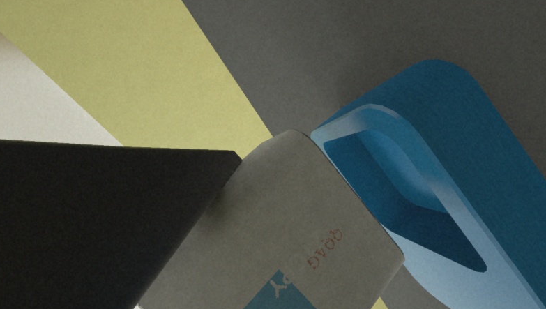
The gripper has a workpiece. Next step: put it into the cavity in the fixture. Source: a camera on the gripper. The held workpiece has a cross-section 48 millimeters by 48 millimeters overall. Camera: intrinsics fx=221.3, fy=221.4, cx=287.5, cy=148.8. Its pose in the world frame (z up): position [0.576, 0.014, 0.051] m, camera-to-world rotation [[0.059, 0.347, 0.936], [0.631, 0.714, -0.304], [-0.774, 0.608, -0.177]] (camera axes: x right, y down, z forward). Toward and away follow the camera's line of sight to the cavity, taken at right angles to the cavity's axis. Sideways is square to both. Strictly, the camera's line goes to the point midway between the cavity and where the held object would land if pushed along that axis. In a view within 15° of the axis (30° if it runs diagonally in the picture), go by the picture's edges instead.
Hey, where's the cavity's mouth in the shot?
[382, 193]
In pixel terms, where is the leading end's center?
[318, 189]
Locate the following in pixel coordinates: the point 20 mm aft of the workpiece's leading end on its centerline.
[276, 233]
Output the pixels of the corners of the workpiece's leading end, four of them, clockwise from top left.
[260, 144], [302, 125], [413, 264], [327, 221]
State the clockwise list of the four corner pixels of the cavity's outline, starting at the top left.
[318, 143], [383, 124], [500, 283], [382, 227]
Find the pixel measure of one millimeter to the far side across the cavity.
1.0
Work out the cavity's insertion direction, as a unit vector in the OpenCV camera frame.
[0.77, -0.61, 0.18]
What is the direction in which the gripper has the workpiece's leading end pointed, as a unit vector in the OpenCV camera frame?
[0.71, -0.65, 0.28]
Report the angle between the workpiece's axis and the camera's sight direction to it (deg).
75
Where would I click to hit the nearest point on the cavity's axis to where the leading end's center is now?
[347, 226]
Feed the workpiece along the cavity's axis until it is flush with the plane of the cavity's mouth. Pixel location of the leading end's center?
[355, 158]
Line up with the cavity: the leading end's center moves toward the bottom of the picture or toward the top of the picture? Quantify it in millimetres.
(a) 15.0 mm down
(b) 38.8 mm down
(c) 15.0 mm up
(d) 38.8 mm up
a
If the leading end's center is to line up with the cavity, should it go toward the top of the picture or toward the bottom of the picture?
down
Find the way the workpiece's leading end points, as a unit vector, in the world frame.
[0.08, -0.10, -0.99]
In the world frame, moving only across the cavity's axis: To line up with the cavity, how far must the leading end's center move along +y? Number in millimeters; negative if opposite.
+15.0
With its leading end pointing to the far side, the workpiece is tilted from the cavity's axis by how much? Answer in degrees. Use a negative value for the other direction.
+5
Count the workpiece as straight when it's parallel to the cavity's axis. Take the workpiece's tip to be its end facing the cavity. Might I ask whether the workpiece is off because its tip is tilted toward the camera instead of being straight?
No
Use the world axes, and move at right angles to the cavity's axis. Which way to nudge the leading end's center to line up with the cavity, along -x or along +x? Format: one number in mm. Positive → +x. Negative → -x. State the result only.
+5.2
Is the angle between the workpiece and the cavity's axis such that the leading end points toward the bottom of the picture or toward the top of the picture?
up
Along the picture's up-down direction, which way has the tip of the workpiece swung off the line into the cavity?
Upward
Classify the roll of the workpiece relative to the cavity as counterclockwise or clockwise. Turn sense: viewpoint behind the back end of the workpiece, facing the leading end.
clockwise
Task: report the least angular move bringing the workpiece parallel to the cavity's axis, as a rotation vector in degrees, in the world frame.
[6, 5, 0]
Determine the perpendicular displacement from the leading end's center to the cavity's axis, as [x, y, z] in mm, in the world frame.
[5.2, 15.0, 0.0]
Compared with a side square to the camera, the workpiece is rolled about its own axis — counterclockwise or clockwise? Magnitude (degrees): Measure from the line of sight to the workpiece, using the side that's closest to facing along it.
23° clockwise
